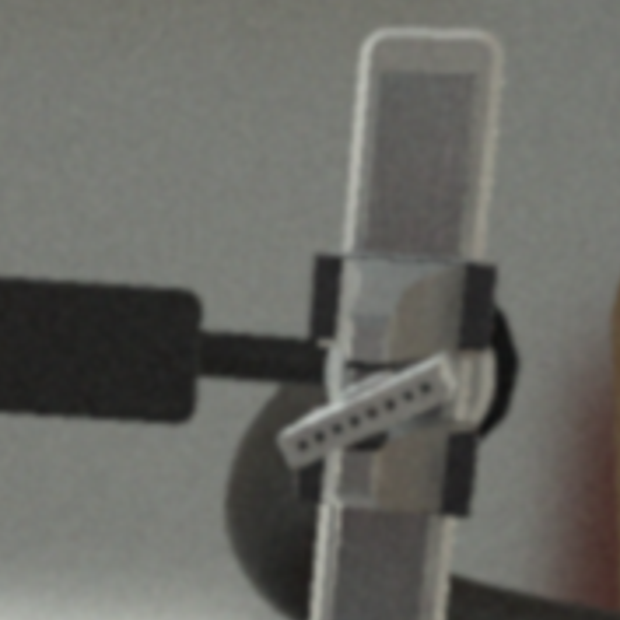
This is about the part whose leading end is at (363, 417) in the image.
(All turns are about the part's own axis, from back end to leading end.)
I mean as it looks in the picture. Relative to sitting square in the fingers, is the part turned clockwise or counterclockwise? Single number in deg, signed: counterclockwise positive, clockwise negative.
30.0
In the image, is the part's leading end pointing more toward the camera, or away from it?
Toward
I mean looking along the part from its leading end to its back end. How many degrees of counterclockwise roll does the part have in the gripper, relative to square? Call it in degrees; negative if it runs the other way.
30.0
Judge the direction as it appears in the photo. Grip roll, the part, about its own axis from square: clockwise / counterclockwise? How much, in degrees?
Counterclockwise, 30.0 deg
